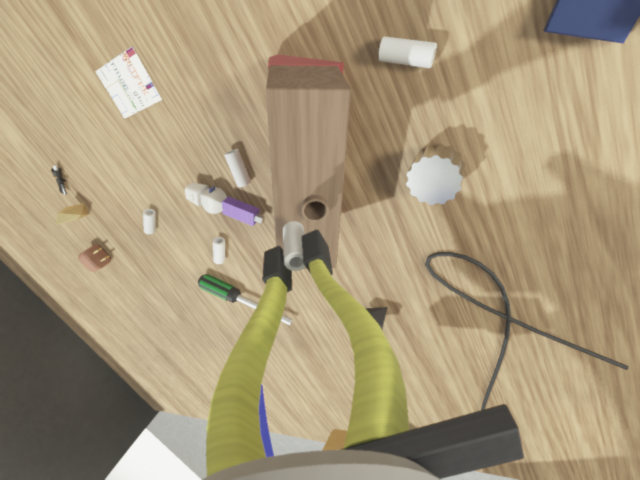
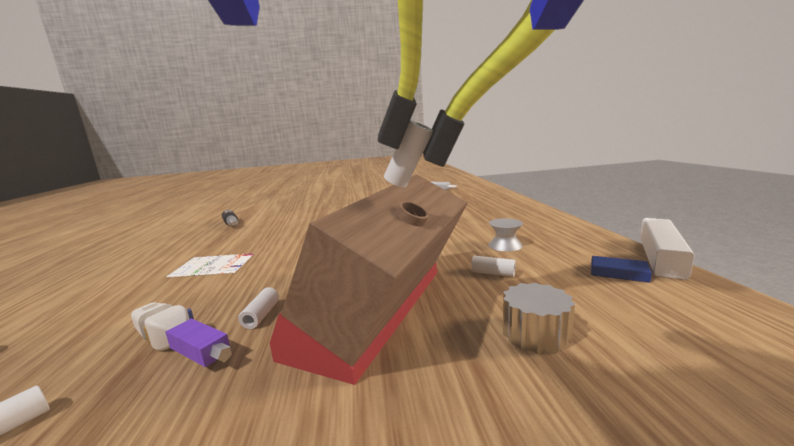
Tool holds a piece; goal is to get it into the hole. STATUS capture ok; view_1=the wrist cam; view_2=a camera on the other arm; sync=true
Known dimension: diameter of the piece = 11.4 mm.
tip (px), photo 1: [293, 230]
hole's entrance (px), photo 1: [315, 210]
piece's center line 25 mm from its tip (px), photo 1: [295, 259]
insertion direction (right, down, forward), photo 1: [-0.09, -0.62, 0.78]
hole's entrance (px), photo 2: [414, 209]
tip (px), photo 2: [395, 180]
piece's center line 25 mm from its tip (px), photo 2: [419, 129]
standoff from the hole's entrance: 10 mm
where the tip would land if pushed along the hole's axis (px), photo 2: [387, 199]
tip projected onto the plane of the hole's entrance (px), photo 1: [293, 219]
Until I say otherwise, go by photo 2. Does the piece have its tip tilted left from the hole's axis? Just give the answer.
yes
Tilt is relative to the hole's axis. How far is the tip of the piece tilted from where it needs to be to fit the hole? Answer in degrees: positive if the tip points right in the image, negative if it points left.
-2°
